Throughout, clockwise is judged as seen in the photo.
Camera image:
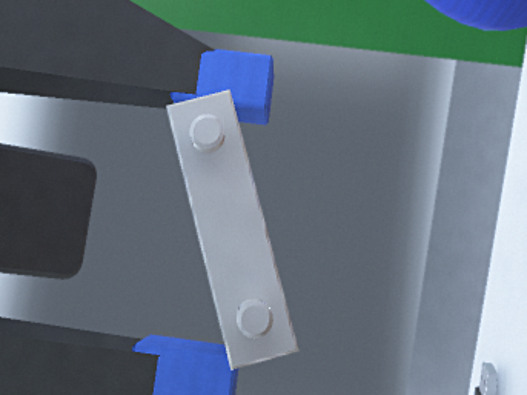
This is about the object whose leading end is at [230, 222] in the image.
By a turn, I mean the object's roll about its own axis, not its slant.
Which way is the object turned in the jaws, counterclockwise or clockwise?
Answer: counterclockwise
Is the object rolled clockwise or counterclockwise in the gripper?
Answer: counterclockwise
